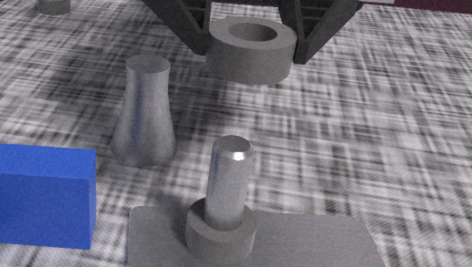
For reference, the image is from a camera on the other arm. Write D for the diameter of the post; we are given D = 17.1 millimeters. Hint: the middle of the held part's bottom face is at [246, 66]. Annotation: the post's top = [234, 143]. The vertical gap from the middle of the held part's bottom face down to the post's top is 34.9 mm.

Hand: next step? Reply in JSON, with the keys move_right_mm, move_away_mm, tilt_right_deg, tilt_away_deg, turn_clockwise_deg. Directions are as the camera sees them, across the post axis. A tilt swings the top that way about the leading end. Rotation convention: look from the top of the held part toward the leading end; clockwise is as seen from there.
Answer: {"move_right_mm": 0.0, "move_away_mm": 0.0, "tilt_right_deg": 0, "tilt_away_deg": 0, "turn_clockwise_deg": 0}
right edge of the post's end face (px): [250, 146]
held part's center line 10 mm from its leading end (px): [251, 41]
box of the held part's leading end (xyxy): [205, 49, 289, 85]
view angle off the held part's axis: 65.6°
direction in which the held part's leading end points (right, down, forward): [-0.03, 0.84, 0.55]
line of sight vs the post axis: 57.3°
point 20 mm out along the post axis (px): [241, 101]
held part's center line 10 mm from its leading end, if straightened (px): [251, 41]
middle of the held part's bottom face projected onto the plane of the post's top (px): [234, 143]
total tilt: 0.1°
